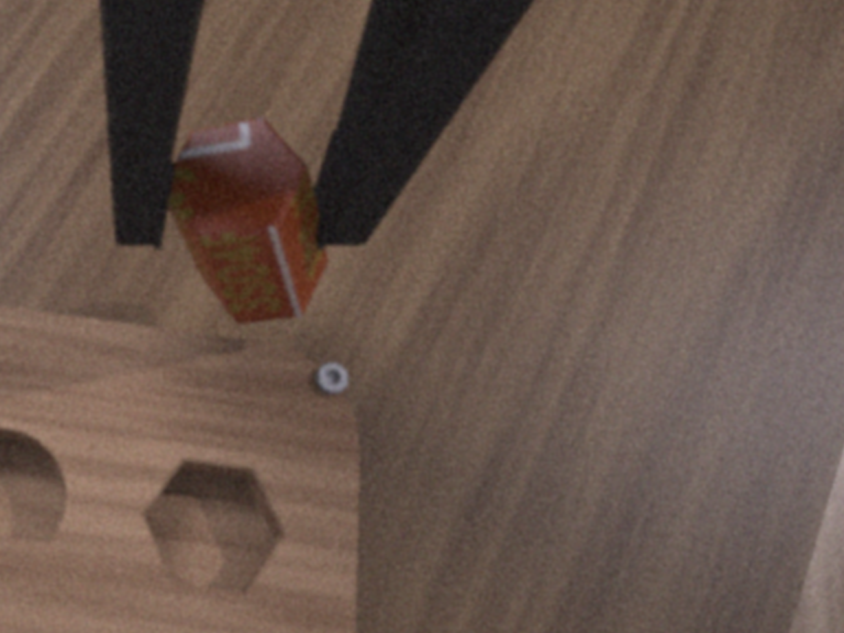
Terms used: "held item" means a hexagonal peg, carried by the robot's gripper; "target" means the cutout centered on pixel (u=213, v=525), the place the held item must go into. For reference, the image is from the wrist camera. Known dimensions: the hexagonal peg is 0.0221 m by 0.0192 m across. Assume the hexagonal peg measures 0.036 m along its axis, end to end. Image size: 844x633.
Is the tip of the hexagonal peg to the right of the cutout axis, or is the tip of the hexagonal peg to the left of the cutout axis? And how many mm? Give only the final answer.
10.2 mm right
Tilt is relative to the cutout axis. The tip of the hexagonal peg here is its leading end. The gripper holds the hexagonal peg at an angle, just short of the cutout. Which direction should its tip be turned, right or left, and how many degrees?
Left, 19 degrees
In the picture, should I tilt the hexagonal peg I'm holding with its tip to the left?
Yes
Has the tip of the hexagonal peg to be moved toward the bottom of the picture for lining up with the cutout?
yes
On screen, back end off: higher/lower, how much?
Higher, 2°
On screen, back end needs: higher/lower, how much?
Lower, 2°
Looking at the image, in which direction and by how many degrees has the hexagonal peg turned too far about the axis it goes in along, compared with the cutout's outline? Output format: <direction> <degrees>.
counterclockwise 8
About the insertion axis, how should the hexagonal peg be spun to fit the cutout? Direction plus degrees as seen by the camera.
CW 8°
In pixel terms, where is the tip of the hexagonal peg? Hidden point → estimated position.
(264, 271)
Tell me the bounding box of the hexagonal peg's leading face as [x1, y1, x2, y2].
[210, 223, 321, 321]
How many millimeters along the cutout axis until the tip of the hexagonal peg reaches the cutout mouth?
Unclear when looking along the axis: roughly 0 to 12 mm. A look from the side would settle it.
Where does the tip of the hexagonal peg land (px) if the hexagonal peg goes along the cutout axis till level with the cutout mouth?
(257, 285)
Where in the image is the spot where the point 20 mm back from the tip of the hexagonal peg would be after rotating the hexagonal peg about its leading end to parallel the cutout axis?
(291, 223)
